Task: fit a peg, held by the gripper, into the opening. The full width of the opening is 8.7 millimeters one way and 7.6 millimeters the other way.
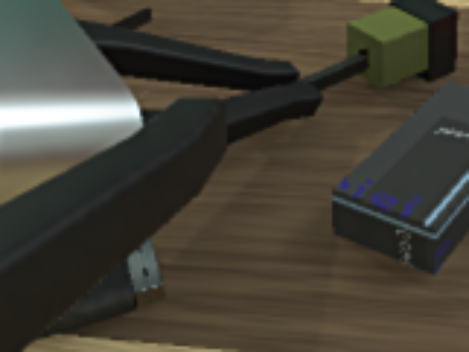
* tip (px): (365, 60)
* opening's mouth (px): (364, 55)
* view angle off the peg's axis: 66 deg
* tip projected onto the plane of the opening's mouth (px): (369, 58)
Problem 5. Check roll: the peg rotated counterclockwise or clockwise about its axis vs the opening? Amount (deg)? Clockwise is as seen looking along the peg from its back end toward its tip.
Hard to tell from this view: somewhere between 59 deg clockwise and 7 deg counterclockwise. A closer look or another angle would help.
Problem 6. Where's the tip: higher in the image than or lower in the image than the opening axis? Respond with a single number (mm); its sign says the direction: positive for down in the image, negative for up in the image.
+2
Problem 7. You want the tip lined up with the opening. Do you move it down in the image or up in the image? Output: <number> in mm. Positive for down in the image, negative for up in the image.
-2
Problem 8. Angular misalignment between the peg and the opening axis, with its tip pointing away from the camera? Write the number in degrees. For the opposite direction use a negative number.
-9
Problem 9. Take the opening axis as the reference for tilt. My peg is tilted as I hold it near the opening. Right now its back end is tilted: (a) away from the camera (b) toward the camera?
a
